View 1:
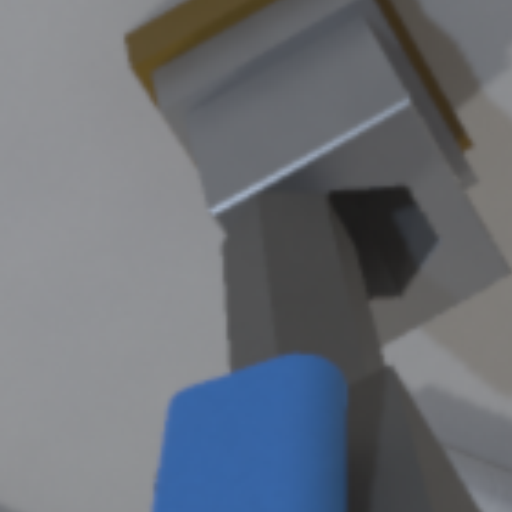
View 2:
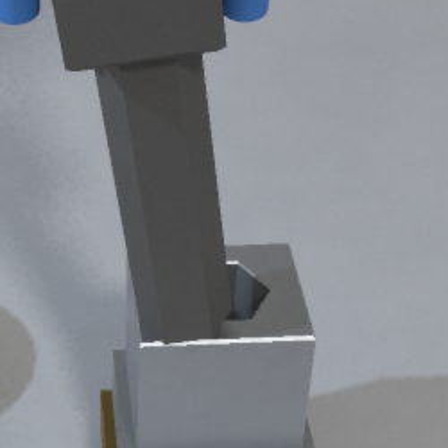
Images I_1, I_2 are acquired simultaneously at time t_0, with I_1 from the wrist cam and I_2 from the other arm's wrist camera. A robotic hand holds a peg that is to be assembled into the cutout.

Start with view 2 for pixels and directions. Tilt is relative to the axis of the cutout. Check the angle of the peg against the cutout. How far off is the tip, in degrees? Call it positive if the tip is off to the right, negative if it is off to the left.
+8.2°

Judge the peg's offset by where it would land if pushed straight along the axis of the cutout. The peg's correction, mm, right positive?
4 mm

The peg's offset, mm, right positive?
-4 mm

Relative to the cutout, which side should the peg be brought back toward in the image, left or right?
Right

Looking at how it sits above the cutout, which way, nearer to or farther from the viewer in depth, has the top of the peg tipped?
Toward the viewer

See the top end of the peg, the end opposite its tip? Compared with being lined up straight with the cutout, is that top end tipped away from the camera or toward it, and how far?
Toward the camera, 3.5 degrees.

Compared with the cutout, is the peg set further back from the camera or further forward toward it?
Further forward

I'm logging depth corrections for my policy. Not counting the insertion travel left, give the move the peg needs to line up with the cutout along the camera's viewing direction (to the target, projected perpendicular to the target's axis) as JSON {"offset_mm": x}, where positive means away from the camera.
{"offset_mm": 7}

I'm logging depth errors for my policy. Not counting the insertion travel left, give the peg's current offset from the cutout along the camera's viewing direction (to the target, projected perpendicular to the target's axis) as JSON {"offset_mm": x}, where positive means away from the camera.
{"offset_mm": -7}
